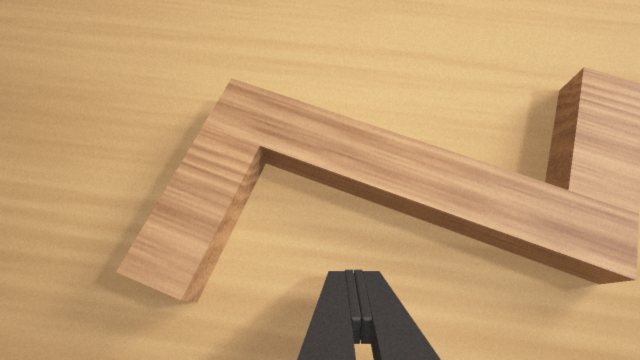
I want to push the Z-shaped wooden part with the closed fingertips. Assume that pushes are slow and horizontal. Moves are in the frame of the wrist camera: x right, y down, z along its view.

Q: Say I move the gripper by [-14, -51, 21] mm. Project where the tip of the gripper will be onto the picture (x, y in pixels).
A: [306, 114]

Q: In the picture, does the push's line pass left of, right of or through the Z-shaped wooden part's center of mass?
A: Left of it

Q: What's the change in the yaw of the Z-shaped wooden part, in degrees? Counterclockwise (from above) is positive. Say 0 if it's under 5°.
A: -16

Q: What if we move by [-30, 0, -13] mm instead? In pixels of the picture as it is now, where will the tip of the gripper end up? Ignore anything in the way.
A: [235, 295]
